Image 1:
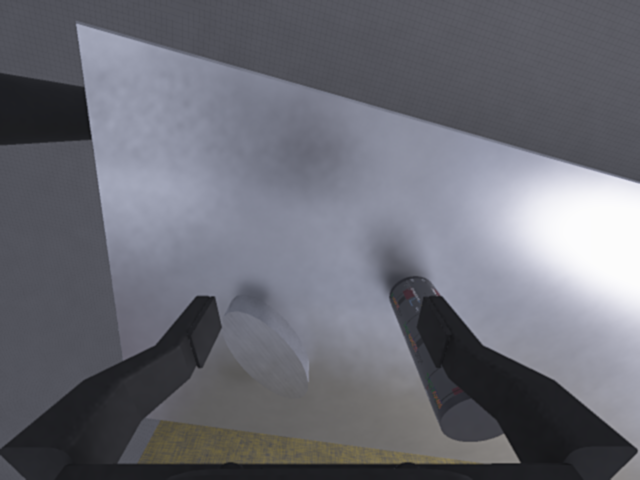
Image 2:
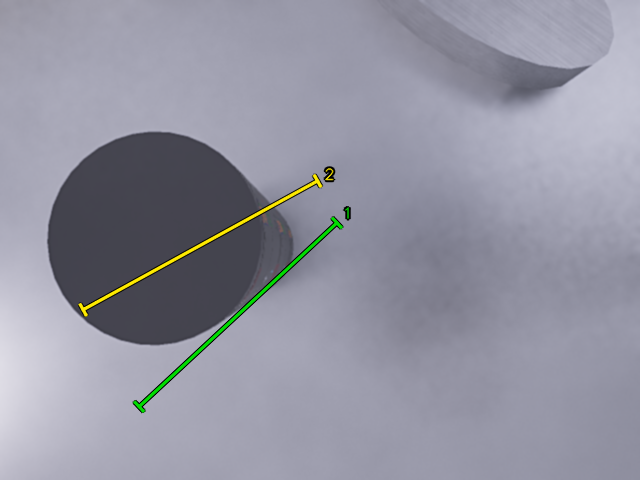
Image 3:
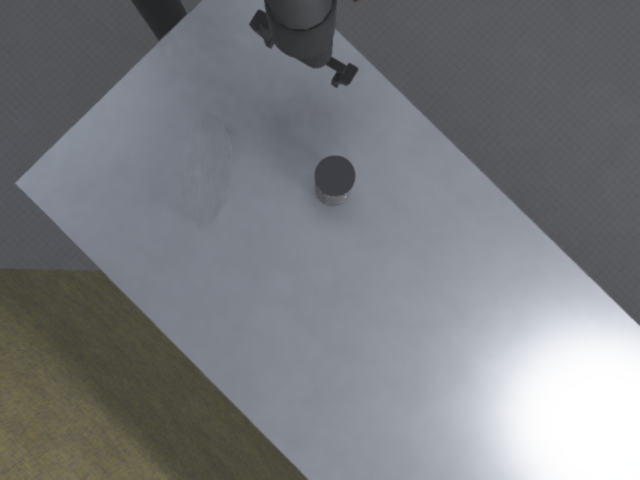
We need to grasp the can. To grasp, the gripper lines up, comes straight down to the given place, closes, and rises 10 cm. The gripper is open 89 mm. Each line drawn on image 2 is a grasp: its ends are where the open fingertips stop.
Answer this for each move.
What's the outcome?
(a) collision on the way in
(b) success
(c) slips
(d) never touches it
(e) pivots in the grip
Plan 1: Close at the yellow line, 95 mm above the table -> b
